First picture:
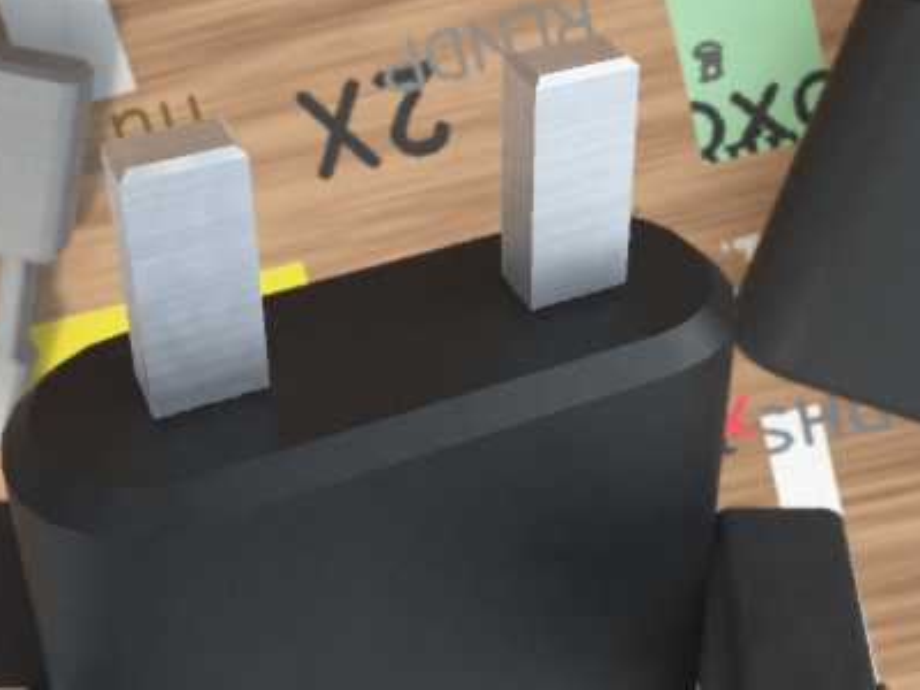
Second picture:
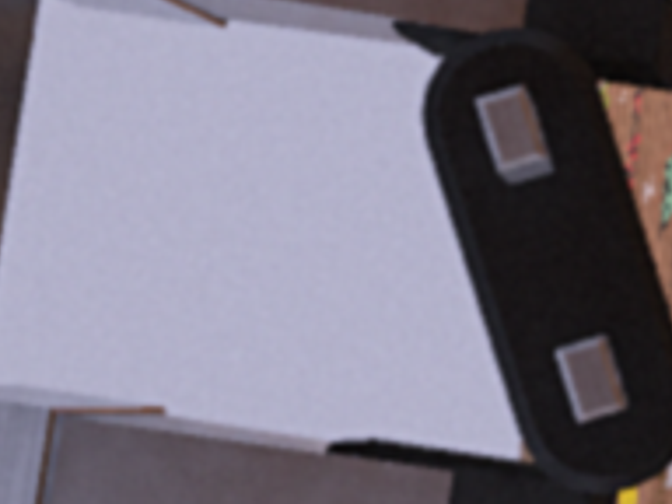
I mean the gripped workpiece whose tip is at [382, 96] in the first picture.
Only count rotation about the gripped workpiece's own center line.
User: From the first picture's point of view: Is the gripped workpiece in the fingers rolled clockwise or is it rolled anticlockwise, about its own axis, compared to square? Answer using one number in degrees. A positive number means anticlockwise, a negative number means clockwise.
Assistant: 26
